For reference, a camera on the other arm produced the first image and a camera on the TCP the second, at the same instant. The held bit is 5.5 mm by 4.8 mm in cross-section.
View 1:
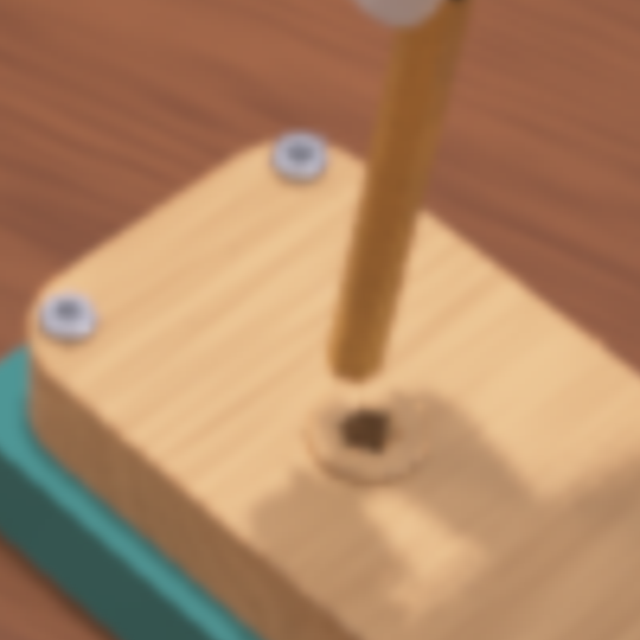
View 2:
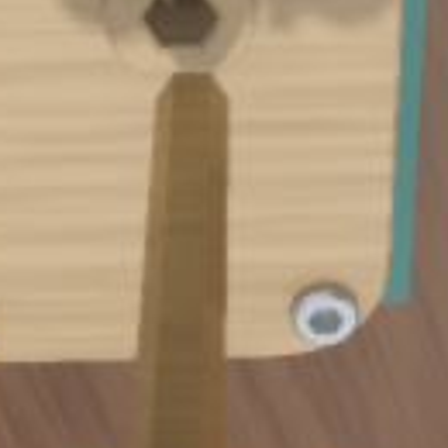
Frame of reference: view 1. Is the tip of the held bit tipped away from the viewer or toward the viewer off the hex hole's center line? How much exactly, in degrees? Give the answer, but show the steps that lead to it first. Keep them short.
Tip at (352, 366)
30 mm back along its center line: (412, 108)
If it were straight, that would be at (395, 111)
The difference has a component of 6.5 px away from the viewer
At about 8.69 px/mm, that's 6.5 / 8.69 = 0.7 mm
Its tail end leans asin(0.7 / 30) = 1° that way, so its tip points toward the viewer
Answer: Toward, 1°

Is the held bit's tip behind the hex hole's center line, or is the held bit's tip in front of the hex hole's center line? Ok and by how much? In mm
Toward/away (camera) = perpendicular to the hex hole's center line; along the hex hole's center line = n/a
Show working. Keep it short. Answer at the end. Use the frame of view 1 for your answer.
View 1: tip at (352, 366), hex hole at (368, 427)
View 2: tip at (192, 96), hex hole at (180, 21)
Let g be the gap along the axis, d the offset away from view 1's camera, and s the offset to the right in view 1
s ≈ -2.5 mm
In view 1 it looks 5.2 mm out along the axis: 0.67 g + 0.75 d + 0.01 s = 5.2
In view 2 it looks 0.7 mm across the axis (right is positive): -0.81 d - 0.59 s = 0.7
Solving: g = 6.7 mm, d = 1.0 mm
Answer: Behind, 1.0 mm

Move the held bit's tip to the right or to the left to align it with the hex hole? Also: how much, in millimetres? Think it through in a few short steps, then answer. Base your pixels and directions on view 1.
Tip at (352, 366), hex hole at (368, 427)
Gap along the axis ≈ 6.8 mm
Pushed straight in, it lands at (344, 415)
Its miss has a component of 26.5 px to the left
Scale that way ≈ 10.41 px/mm
Offset = 26.5 / 10.41 = 2.5 mm
Answer: Right, 2.5 mm

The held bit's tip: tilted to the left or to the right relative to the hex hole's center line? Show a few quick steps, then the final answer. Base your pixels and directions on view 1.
Tip at (352, 366)
30 mm back along its center line: (412, 108)
If it were straight, that would be at (395, 111)
The difference has a component of 15.9 px to the right
At about 12.09 px/mm, that's 15.9 / 12.09 = 1.3 mm
Its tail end leans asin(1.3 / 30) = 2° that way, so its tip points to the left
Answer: Left
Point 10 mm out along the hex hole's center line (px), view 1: (382, 353)
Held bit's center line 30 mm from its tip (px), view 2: (181, 354)
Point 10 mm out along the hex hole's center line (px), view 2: (182, 91)
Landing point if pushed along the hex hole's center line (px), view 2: (190, 49)

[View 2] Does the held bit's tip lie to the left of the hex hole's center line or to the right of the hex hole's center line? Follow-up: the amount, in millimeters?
Right, 0.7 mm
